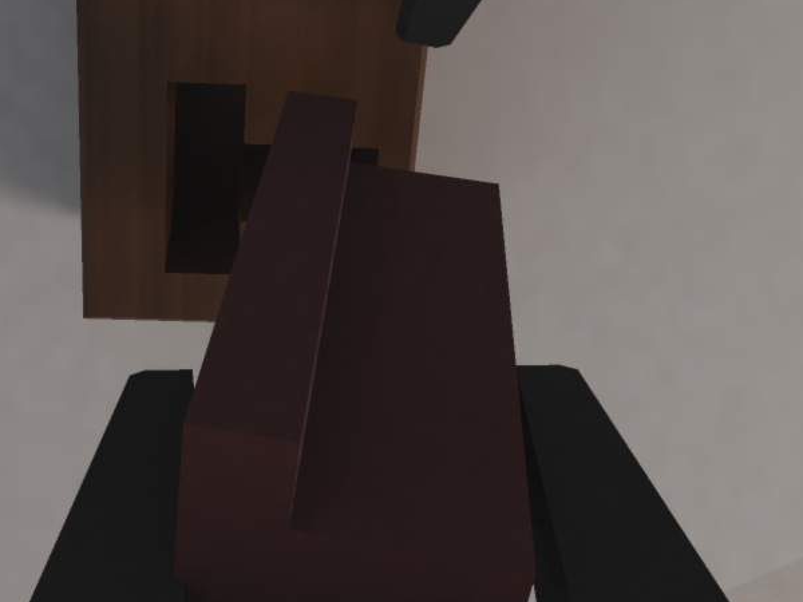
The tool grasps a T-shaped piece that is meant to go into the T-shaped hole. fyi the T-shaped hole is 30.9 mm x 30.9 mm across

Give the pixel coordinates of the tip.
(383, 202)
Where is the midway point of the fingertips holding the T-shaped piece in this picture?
(351, 376)
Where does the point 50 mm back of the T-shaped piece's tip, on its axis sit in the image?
(357, 466)
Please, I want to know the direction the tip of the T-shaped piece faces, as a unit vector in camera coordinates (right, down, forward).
[0.16, -0.44, 0.88]
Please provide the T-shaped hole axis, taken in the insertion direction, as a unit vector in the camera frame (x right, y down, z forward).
[-0.02, -0.38, 0.92]
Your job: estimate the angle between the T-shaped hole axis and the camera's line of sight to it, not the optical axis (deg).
25°
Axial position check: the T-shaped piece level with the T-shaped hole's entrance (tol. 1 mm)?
no
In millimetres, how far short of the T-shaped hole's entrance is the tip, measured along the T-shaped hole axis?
13.5 mm
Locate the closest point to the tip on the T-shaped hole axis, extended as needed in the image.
(273, 226)
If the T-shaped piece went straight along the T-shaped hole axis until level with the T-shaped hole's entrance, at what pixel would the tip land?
(372, 161)
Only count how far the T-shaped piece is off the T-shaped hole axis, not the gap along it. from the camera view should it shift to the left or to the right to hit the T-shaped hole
to the left
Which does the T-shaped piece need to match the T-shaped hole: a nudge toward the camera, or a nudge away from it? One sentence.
It needs a nudge away from the camera.
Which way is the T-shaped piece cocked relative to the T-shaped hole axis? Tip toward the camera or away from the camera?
toward
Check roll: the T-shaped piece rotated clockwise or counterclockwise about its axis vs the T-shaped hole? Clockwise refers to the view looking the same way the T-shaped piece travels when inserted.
clockwise
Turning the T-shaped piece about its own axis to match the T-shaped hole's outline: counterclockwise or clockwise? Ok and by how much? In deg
counterclockwise, 2°
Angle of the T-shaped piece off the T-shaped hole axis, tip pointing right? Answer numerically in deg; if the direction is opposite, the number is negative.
+10
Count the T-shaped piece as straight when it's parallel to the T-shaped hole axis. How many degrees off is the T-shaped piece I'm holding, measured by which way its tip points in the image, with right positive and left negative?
10°
